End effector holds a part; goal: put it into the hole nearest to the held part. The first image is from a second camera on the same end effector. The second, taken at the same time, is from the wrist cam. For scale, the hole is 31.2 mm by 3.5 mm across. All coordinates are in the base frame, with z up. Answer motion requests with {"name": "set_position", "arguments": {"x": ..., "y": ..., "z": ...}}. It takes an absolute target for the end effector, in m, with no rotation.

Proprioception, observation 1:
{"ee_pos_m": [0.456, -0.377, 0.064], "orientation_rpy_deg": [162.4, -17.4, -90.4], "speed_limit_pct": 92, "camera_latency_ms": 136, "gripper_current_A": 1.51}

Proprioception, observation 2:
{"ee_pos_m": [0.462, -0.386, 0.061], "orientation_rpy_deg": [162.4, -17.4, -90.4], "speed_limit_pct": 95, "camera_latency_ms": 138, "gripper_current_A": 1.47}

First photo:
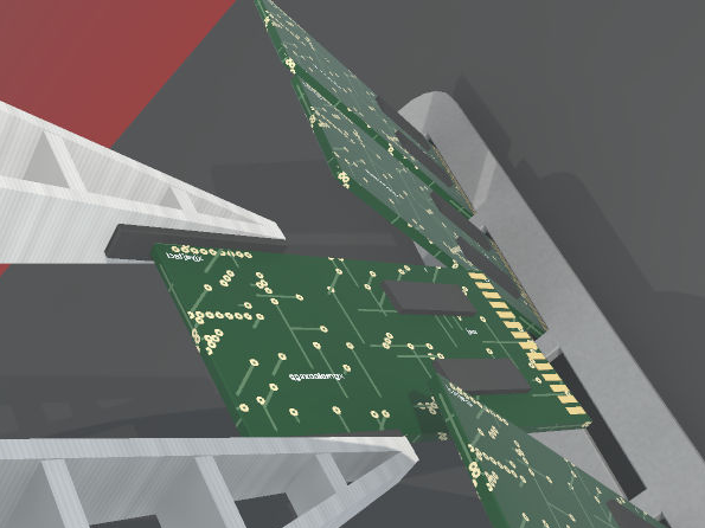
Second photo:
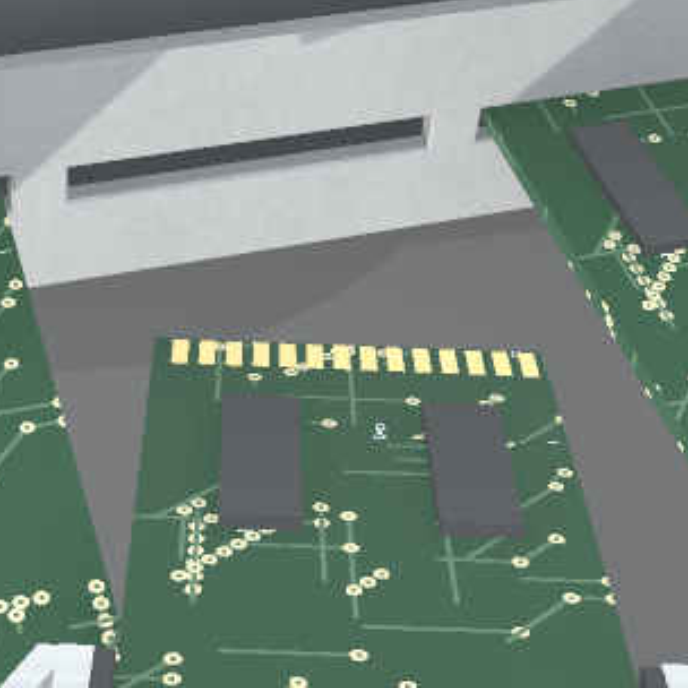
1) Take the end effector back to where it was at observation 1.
{"name": "set_position", "arguments": {"x": 0.456, "y": -0.377, "z": 0.064}}

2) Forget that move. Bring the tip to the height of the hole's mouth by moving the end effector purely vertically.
{"name": "set_position", "arguments": {"x": 0.462, "y": -0.386, "z": 0.041}}

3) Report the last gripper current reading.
1.47 A
